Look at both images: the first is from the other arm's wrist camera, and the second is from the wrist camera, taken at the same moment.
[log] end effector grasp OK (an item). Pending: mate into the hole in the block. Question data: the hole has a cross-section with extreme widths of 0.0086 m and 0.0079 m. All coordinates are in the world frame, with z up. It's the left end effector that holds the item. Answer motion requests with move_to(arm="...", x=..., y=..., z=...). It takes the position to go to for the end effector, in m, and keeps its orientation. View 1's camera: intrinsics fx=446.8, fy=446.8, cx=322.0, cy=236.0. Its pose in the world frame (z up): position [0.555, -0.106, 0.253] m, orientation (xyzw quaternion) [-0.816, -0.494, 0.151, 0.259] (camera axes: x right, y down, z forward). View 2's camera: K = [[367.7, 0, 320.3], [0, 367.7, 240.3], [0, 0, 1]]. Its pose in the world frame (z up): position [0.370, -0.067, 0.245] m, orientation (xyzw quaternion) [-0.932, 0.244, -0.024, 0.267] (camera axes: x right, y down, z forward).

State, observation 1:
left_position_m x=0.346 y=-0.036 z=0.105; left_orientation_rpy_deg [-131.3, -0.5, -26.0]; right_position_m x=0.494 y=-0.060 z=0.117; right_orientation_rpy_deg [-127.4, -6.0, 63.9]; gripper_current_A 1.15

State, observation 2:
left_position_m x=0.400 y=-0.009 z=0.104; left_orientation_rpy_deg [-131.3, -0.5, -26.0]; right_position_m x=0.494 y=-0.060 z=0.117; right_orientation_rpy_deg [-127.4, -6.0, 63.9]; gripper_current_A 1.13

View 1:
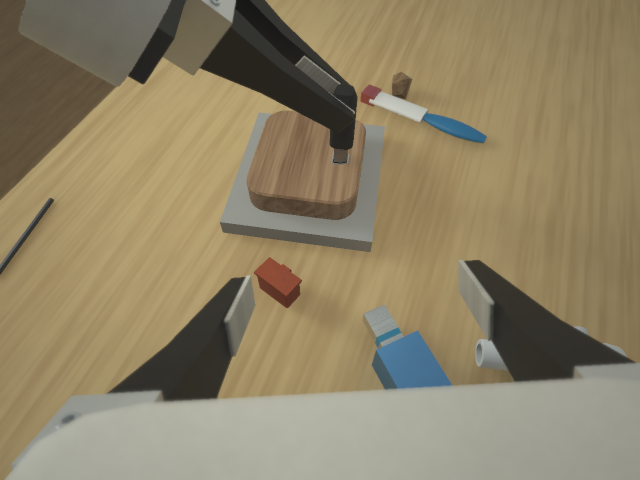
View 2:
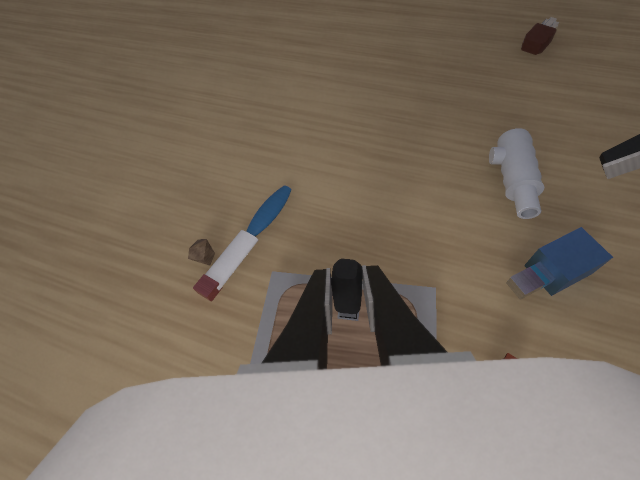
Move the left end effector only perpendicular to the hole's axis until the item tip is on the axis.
move_to(arm="left", x=0.400, y=-0.009, z=0.104)
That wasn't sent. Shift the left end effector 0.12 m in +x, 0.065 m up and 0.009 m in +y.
move_to(arm="left", x=0.520, y=0.000, z=0.169)
